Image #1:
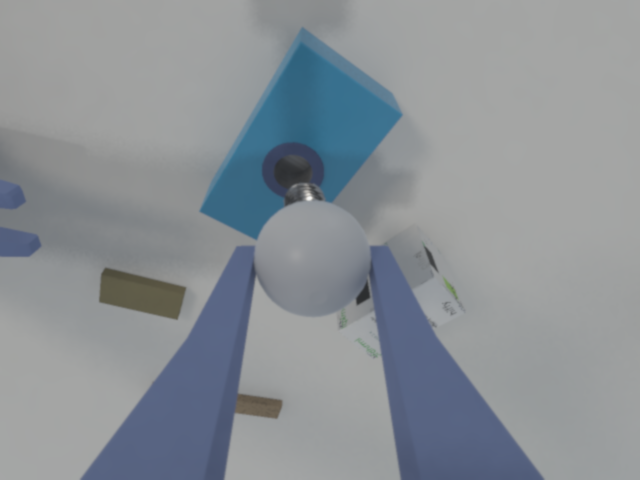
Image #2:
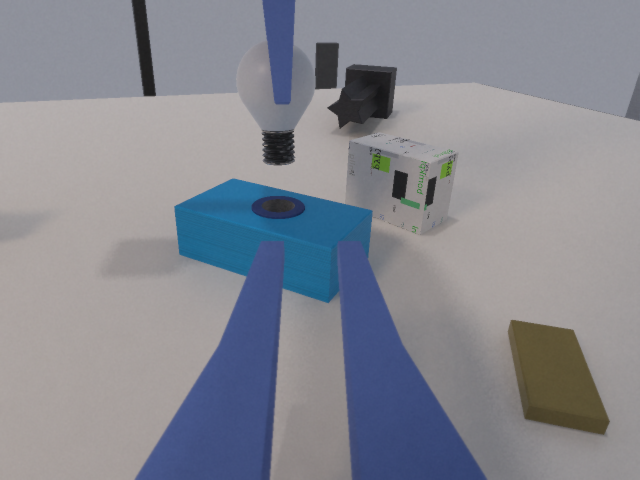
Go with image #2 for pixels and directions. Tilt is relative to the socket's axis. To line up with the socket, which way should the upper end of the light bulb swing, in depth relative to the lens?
Toward the lens
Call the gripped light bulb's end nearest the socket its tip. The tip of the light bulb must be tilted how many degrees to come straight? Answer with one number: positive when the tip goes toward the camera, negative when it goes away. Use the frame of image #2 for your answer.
-5°
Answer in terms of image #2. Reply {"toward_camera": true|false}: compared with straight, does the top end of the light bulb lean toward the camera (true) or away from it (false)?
{"toward_camera": false}
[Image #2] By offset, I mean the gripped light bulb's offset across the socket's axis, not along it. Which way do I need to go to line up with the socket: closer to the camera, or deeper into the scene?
Closer to the camera.
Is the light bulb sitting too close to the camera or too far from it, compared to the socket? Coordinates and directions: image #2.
Too far
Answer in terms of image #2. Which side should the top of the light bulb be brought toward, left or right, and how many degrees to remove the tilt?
Right, 2°
